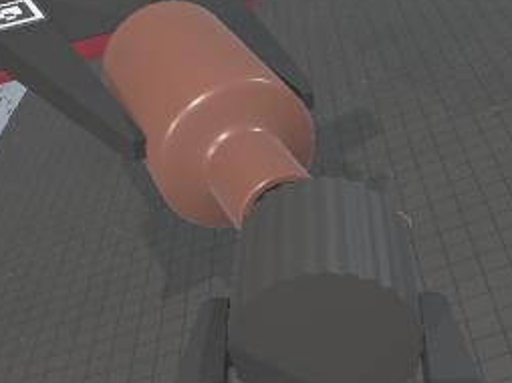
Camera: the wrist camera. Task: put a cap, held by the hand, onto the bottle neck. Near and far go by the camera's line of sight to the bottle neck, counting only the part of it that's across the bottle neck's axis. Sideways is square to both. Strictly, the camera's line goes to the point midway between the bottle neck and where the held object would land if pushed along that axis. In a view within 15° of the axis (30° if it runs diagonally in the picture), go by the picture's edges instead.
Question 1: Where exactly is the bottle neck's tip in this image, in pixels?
[282, 214]
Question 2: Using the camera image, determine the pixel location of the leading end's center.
[321, 248]
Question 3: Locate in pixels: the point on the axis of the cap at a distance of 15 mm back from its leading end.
[325, 335]
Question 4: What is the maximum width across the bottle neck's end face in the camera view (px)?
92 px
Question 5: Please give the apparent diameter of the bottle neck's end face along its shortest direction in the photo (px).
71 px
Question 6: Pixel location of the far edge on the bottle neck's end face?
[304, 241]
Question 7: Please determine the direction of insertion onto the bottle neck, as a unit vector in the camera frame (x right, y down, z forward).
[-0.41, -0.47, 0.78]
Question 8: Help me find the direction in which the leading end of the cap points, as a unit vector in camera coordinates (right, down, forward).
[-0.01, -0.54, 0.84]
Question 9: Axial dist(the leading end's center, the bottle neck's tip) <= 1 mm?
no
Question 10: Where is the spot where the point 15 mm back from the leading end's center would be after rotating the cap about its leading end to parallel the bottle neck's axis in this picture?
[382, 324]
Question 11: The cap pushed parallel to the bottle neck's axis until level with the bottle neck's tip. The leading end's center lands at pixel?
[263, 175]
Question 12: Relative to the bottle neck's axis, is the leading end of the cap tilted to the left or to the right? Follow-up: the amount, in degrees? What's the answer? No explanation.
right, 21°
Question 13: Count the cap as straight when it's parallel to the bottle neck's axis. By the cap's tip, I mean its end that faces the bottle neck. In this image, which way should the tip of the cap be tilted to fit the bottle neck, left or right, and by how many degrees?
Left, 21 degrees
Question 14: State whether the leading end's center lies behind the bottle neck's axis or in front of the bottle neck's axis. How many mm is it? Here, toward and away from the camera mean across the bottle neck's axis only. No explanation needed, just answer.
in front, 7 mm
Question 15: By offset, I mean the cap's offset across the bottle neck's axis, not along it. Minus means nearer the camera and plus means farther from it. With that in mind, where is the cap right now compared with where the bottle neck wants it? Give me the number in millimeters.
-7 mm
